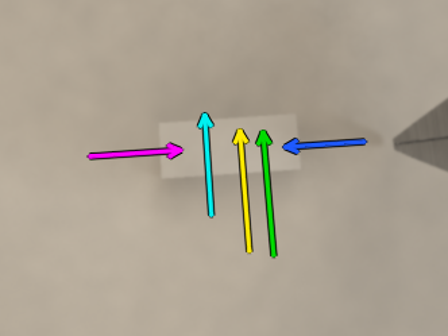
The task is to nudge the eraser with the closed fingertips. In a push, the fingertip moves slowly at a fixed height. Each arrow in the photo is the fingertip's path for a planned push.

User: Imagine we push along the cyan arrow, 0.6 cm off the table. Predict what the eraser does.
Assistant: It slides, and turns clockwise by about 45° (seen from above).
